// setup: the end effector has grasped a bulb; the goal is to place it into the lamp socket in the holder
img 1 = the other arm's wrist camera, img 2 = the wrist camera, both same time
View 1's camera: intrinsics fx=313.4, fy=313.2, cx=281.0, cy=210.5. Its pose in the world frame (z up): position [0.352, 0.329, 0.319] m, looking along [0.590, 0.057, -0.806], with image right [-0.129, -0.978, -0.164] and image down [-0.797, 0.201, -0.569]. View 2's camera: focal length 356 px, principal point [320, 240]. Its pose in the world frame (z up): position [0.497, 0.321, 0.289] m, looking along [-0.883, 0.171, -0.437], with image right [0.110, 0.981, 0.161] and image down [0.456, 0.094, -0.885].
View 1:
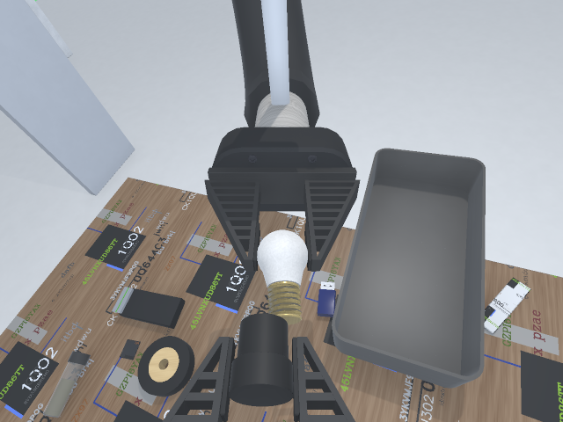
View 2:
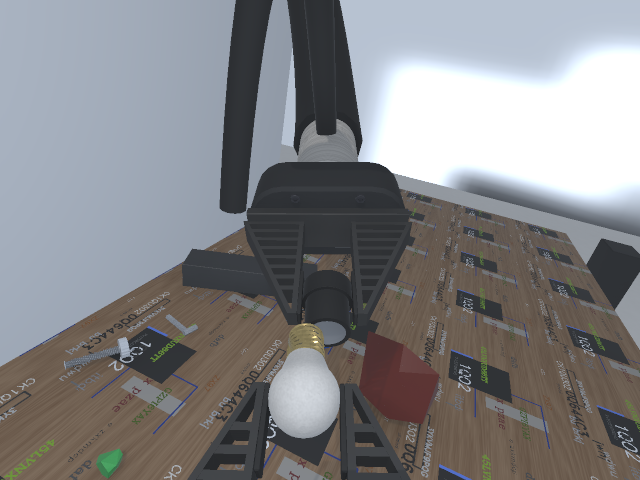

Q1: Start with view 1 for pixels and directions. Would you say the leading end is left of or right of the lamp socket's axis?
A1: right
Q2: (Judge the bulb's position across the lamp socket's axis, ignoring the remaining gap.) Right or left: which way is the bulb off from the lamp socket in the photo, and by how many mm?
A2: Right, 8.2 mm
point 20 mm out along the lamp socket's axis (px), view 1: [266, 282]
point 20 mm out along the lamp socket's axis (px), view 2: [327, 380]
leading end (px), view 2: [306, 336]
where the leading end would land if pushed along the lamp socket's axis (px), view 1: [285, 325]
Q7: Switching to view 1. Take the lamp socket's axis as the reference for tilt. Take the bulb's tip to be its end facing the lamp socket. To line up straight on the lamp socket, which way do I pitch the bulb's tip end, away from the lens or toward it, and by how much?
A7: Toward the lens, 13°
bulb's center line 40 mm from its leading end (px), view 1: [281, 234]
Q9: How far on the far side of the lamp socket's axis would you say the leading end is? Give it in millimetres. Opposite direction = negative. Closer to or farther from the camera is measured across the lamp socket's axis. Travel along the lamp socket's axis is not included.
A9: -0.6
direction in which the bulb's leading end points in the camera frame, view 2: [-0.01, -0.43, 0.90]
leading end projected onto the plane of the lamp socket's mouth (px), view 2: [306, 332]
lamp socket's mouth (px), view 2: [327, 333]
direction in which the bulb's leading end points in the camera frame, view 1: [0.03, 0.82, -0.57]
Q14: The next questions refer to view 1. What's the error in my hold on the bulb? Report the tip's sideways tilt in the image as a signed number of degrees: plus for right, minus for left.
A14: 2°
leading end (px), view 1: [285, 320]
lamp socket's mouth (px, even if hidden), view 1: [264, 325]
